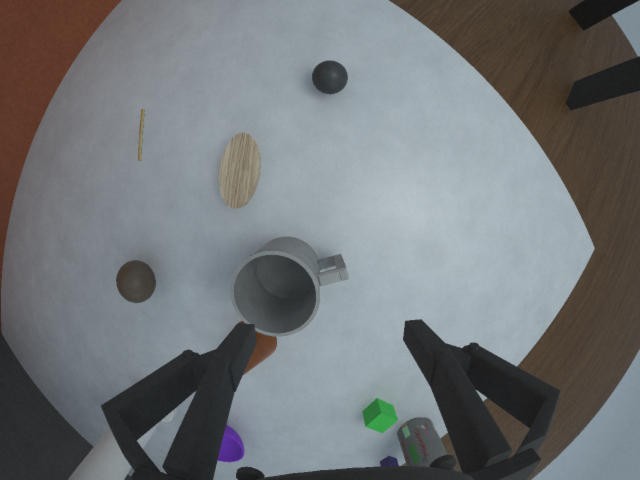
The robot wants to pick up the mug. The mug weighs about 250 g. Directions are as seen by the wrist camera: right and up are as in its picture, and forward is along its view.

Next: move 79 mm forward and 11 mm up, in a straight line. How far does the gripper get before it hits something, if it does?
All the way

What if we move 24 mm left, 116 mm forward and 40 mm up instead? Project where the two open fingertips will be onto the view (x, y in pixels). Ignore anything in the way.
[259, 250] and [342, 249]

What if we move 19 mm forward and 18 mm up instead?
[261, 294] and [395, 291]
